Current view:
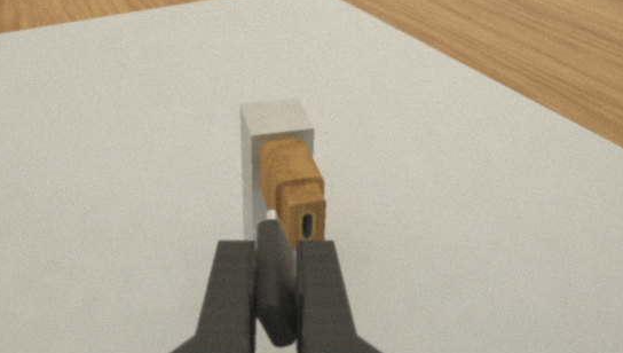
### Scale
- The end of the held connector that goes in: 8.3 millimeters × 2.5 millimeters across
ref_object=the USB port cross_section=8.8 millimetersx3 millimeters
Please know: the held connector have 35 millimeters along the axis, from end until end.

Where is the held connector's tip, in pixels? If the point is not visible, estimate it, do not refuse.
[275, 221]

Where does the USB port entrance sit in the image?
[307, 226]

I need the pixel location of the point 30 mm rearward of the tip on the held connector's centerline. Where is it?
[275, 308]

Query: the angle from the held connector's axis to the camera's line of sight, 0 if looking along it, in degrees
38°

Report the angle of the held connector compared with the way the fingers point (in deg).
0°

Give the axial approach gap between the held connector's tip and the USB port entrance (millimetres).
2.0 mm

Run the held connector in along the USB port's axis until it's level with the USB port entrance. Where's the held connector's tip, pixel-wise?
[274, 216]

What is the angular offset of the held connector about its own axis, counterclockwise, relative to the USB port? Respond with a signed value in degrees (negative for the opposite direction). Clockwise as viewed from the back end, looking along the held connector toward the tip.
22

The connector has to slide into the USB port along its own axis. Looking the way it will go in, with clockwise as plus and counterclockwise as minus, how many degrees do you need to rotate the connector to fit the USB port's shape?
+22°

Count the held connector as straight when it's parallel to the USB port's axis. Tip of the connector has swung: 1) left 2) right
2

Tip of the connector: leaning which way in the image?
Right

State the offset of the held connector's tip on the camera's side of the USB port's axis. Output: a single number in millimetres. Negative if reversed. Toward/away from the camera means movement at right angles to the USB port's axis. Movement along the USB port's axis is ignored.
7.4

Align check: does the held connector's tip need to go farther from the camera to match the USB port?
yes

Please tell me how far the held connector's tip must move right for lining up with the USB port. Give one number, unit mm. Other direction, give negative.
7.3

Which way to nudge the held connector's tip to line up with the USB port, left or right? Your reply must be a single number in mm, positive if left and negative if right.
-7.3

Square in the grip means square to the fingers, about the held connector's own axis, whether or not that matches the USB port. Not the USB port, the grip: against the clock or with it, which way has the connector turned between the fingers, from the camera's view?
against

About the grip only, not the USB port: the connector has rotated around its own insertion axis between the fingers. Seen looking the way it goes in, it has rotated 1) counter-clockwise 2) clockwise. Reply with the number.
1

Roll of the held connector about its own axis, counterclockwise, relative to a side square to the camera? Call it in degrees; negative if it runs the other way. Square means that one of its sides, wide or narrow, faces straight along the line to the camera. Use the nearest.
22

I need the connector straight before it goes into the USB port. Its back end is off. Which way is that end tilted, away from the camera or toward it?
Toward the camera.
